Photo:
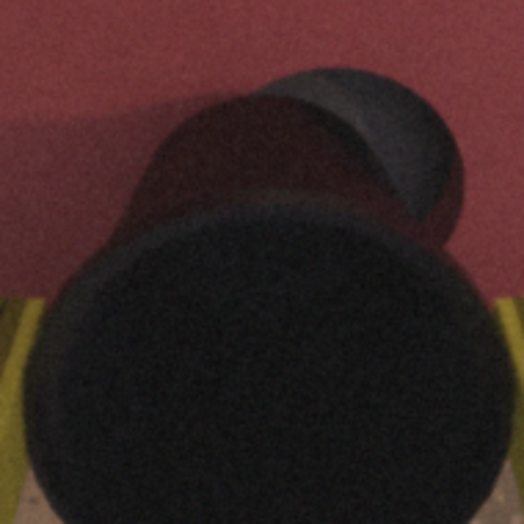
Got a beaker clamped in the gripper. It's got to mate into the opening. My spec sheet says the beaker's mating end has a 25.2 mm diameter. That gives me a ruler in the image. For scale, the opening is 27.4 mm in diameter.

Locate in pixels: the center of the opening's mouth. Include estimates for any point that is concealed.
x=333, y=189

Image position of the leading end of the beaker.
x=264, y=206

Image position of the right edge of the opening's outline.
x=465, y=183

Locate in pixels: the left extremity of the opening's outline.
x=201, y=194

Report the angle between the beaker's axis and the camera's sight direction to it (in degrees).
34°

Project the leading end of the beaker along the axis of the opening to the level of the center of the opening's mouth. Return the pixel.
x=264, y=190

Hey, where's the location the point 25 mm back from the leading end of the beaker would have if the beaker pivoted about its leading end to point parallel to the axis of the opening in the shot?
x=262, y=384
